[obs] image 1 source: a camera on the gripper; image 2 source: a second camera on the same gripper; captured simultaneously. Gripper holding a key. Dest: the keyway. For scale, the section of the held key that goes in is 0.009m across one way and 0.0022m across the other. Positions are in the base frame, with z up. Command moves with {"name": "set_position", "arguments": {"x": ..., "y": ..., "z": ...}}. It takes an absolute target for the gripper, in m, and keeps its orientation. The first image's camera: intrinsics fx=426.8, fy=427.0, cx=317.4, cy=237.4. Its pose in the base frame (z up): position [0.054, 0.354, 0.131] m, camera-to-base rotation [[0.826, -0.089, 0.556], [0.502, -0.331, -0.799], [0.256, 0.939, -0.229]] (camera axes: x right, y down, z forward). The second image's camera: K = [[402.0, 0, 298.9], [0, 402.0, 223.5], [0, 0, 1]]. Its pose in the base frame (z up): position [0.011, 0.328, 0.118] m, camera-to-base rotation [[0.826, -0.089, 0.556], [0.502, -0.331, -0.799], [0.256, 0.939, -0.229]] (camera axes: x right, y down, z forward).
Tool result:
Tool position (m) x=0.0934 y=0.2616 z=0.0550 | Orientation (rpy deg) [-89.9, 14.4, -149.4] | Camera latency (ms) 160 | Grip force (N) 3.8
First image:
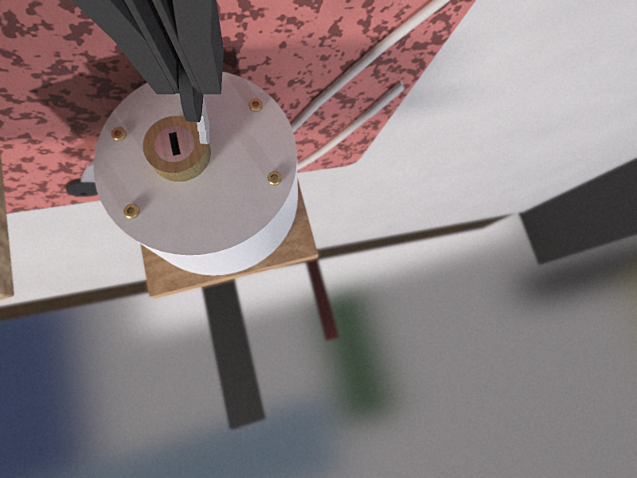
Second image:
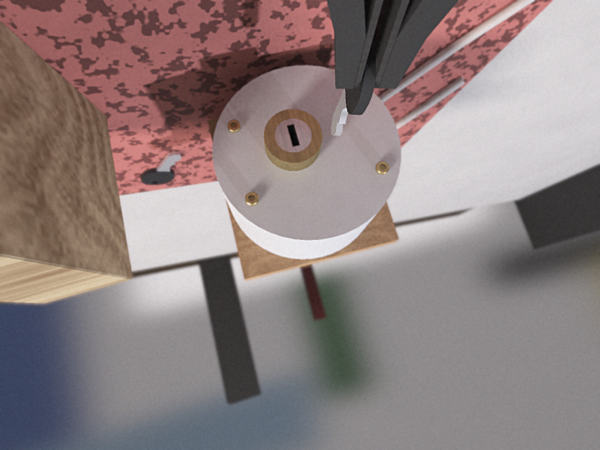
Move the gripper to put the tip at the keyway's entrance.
{"name": "set_position", "arguments": {"x": 0.0881, "y": 0.2439, "z": 0.0467}}

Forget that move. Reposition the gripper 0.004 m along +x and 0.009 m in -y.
{"name": "set_position", "arguments": {"x": 0.0974, "y": 0.2526, "z": 0.0550}}
